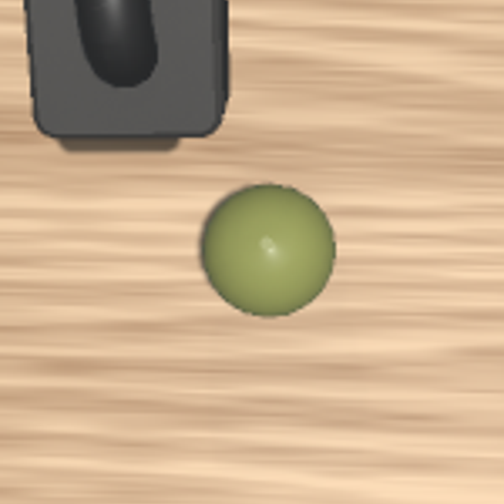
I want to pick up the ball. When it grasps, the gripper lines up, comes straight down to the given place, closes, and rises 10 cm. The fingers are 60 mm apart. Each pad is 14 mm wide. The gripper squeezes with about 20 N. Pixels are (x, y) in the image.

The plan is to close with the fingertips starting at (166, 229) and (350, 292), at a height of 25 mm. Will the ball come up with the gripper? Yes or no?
Yes
